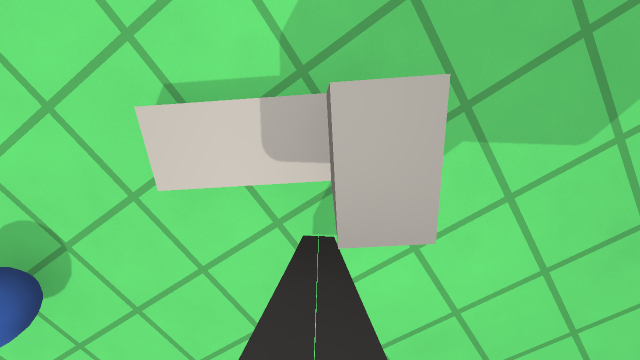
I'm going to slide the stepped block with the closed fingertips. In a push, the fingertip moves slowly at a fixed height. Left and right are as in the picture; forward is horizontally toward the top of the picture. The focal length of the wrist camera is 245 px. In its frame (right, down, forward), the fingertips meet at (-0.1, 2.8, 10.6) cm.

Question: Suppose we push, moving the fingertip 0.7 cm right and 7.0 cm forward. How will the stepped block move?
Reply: It slides, and turns counterclockwise by about 40° (seen from above).

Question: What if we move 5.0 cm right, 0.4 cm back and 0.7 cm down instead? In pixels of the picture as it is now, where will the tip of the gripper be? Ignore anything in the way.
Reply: (427, 243)
